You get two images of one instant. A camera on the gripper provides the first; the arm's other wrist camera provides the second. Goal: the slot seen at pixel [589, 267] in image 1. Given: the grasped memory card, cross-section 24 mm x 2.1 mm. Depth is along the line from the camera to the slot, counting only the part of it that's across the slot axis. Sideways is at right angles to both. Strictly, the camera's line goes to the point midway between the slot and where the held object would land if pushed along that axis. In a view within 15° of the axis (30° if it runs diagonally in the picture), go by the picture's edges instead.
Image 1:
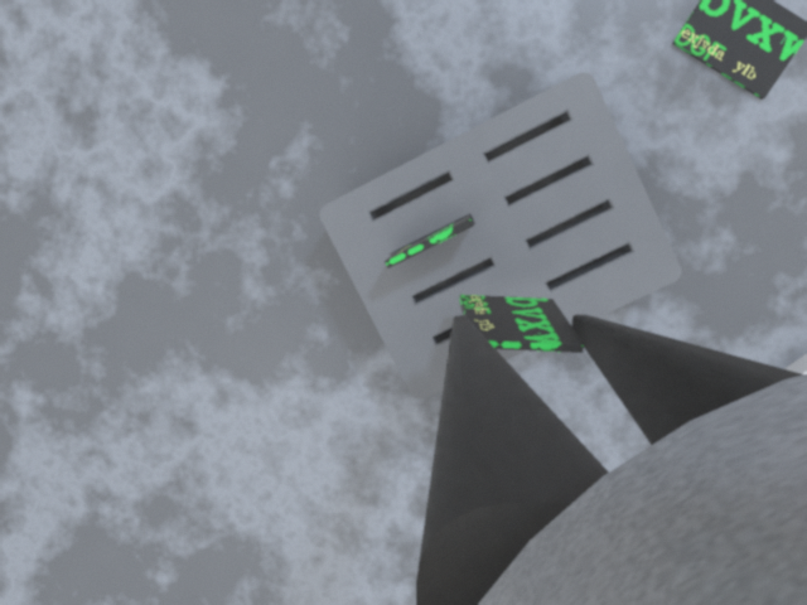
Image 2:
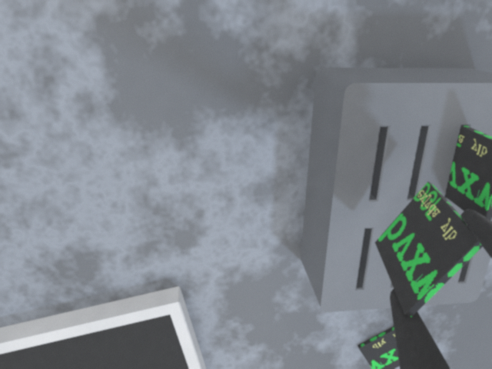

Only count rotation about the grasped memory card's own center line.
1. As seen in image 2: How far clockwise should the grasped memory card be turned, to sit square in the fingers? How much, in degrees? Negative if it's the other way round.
-3
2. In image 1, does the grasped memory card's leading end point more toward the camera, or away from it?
away
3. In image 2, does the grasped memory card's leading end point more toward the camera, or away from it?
away
